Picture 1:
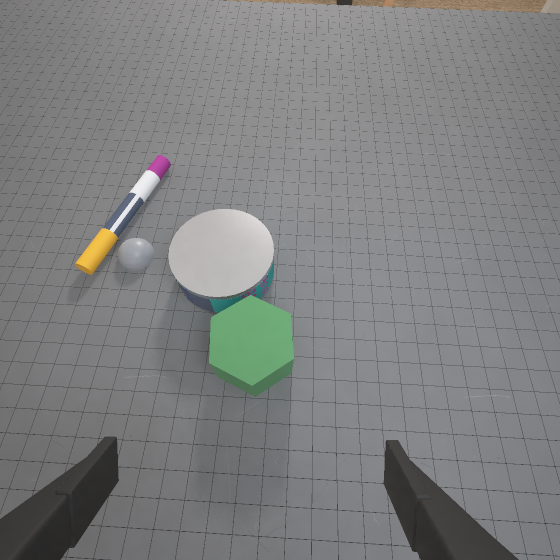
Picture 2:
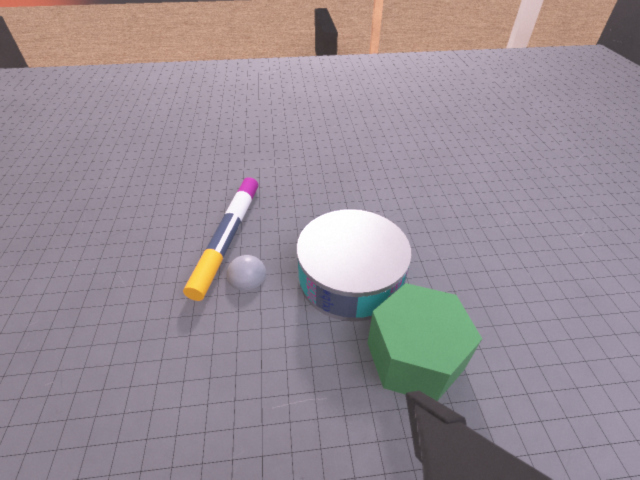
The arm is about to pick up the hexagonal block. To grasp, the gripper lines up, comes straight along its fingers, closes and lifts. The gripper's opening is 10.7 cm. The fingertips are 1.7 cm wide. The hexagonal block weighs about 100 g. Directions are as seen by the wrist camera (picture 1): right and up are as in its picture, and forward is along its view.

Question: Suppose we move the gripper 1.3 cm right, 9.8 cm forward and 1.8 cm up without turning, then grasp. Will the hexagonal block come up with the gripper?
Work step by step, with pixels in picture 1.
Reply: Open fingertips: (203, 359) and (360, 361)
Their height above the table: 3.8 cm
Way in: clear.
The fingers overlap it by 0.7 cm from their tips.
They meet a corner or a slope.
That's too steep for friction to hold.
Answer: No.
